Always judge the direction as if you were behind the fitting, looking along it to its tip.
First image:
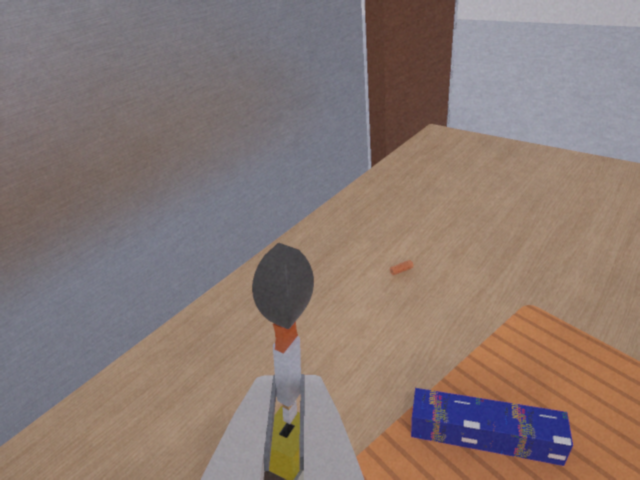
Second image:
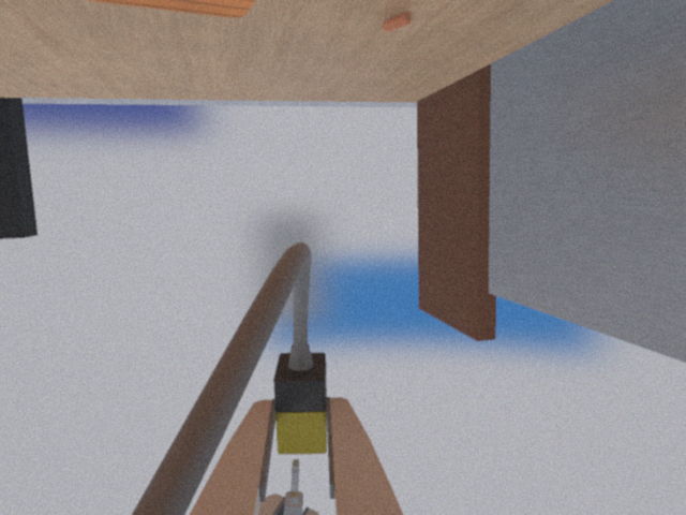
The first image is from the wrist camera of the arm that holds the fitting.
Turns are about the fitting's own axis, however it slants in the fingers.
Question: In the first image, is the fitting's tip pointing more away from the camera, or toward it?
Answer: away
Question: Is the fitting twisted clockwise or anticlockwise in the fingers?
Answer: clockwise
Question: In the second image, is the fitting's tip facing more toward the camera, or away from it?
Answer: toward
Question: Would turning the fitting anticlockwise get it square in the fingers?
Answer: yes
